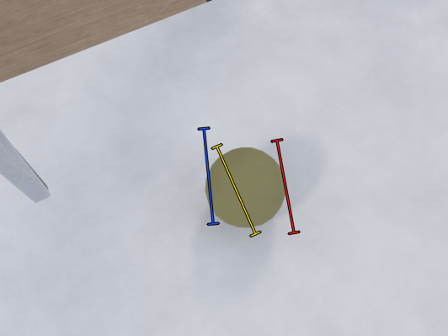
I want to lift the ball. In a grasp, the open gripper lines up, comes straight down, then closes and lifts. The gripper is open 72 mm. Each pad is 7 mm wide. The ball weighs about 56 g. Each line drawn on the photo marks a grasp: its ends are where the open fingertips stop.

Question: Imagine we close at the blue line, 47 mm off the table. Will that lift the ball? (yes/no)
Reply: no
